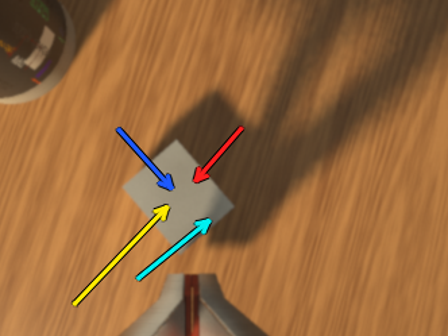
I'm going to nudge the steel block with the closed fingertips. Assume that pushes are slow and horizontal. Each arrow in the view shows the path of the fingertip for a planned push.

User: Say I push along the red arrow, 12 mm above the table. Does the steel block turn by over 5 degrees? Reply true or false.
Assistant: false
